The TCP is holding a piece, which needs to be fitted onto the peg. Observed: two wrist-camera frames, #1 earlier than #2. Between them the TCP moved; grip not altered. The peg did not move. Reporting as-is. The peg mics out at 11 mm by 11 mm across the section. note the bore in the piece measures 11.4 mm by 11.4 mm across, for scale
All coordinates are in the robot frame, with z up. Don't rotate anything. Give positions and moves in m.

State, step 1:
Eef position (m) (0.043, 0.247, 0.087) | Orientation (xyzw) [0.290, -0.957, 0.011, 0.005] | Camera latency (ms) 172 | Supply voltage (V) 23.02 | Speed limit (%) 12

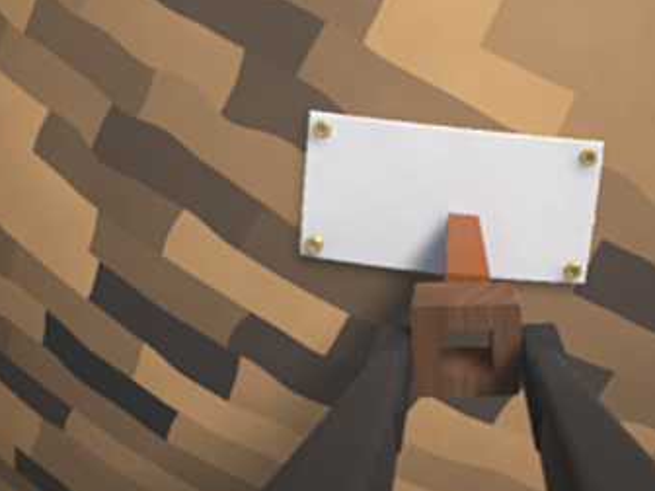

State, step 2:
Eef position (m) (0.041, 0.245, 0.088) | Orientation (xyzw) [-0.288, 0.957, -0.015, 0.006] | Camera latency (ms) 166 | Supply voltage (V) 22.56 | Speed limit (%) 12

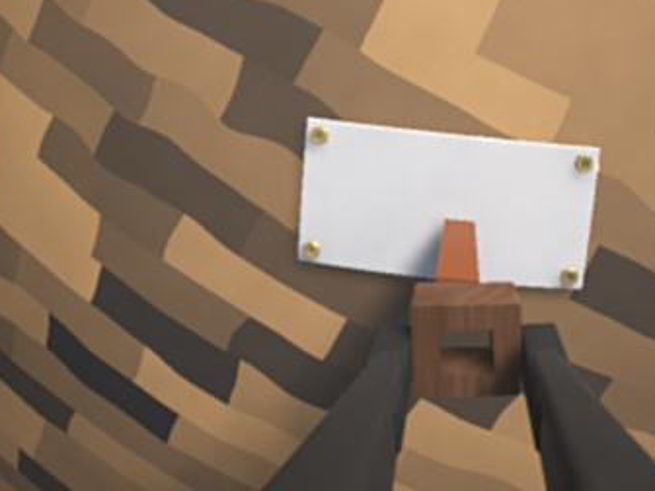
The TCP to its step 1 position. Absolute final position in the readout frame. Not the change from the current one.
(0.043, 0.247, 0.087)

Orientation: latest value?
[-0.288, 0.957, -0.015, 0.006]

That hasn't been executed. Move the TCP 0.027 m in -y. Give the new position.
(0.041, 0.218, 0.088)
